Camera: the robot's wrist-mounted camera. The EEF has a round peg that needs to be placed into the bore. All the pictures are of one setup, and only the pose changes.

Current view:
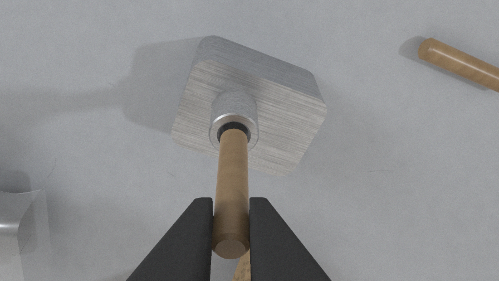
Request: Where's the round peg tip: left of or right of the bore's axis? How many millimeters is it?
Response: 0.0 mm
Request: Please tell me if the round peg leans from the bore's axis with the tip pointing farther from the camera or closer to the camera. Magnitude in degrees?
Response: 0°
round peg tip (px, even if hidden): (233, 138)
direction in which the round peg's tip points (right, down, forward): [-0.02, -0.56, 0.83]

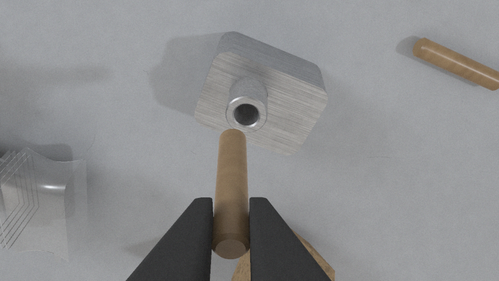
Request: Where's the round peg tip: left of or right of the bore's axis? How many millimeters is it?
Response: left, 2.9 mm
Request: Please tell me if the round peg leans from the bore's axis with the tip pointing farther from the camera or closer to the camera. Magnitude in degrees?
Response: farther, 1°
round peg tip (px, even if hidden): (232, 138)
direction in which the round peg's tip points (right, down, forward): [-0.03, -0.56, 0.83]

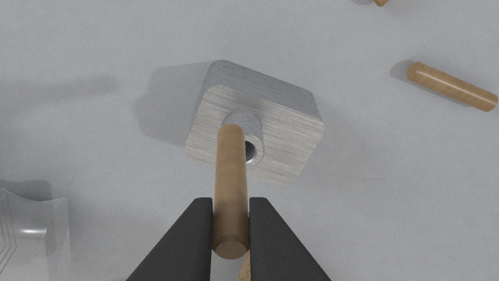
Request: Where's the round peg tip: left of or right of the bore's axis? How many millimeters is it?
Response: left, 3.0 mm
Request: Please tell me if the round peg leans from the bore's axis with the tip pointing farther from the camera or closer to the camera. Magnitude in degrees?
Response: closer, 3°
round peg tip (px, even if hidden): (230, 133)
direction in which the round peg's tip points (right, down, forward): [-0.04, -0.61, 0.79]

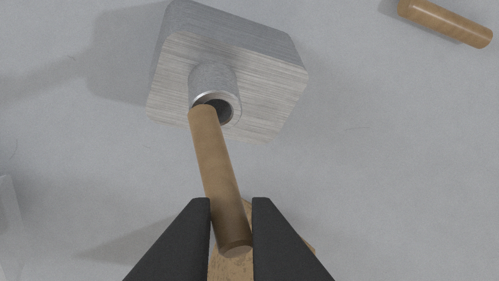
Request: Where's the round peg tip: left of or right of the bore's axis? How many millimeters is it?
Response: left, 3.4 mm
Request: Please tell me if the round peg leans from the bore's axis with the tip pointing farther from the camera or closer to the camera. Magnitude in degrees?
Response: closer, 10°
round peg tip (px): (201, 111)
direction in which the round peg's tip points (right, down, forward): [-0.27, -0.77, 0.57]

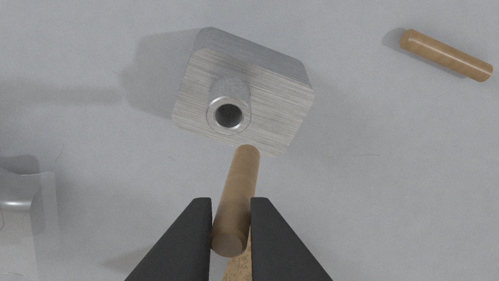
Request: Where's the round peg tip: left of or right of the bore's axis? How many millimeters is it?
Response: right, 4.9 mm
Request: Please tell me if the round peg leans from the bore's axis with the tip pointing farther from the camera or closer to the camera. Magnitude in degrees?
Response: farther, 10°
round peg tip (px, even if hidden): (247, 155)
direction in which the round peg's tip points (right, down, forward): [0.10, -0.41, 0.91]

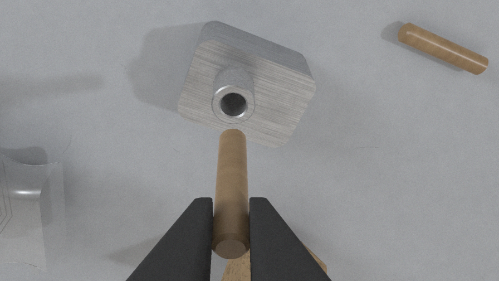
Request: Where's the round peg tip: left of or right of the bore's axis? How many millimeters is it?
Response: 0.0 mm
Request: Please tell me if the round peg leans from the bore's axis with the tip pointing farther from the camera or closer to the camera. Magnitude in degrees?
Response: 0°
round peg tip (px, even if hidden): (232, 138)
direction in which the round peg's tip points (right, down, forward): [-0.03, -0.56, 0.83]

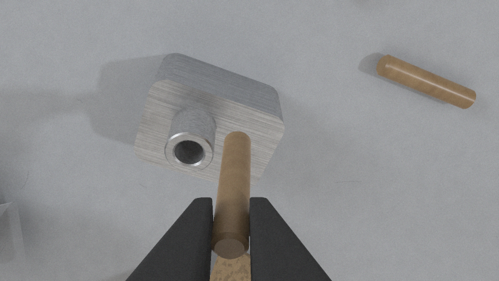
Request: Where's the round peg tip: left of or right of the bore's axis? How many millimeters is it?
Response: right, 11.8 mm
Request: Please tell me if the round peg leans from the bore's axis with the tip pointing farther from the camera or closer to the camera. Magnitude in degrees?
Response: farther, 1°
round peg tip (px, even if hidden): (237, 141)
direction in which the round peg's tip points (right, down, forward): [0.01, -0.54, 0.84]

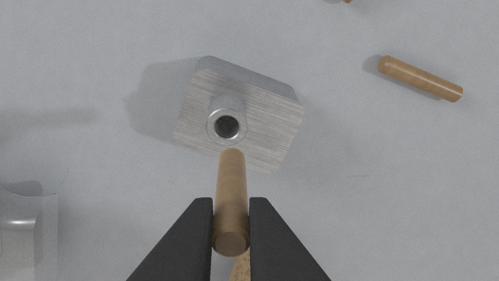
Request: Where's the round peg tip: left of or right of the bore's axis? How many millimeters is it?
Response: right, 1.4 mm
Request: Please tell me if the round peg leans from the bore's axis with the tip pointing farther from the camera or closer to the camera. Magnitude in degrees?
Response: farther, 4°
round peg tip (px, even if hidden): (232, 159)
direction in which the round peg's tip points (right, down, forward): [-0.04, -0.37, 0.93]
